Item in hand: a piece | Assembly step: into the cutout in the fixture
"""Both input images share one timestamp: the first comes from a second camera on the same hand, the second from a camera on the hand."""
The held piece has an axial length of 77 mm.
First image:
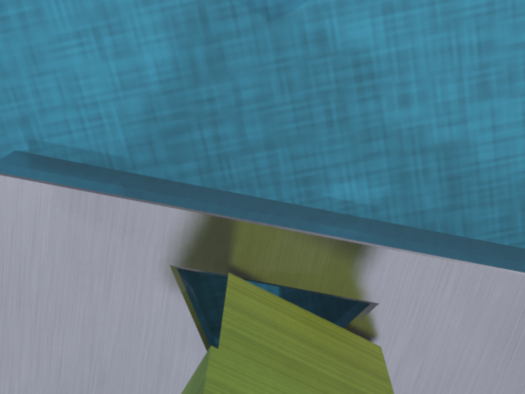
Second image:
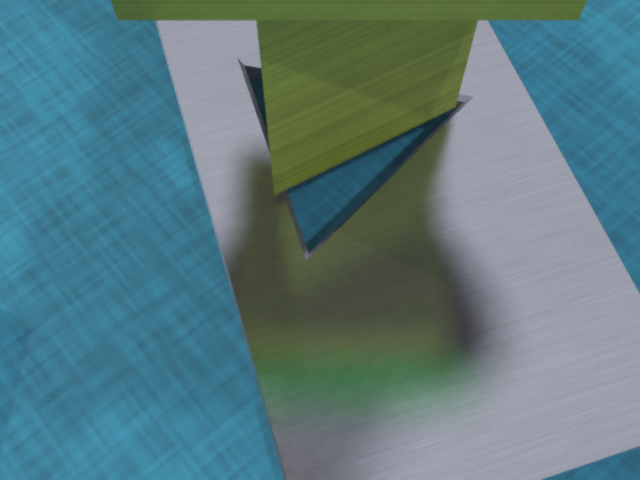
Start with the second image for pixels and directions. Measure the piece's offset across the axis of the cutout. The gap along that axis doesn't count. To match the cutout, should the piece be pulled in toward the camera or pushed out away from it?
Pulled in

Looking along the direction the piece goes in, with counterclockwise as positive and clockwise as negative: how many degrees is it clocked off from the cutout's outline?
-17°

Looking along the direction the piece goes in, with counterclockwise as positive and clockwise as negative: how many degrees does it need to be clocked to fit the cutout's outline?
17°

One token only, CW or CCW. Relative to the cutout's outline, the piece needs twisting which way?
CCW
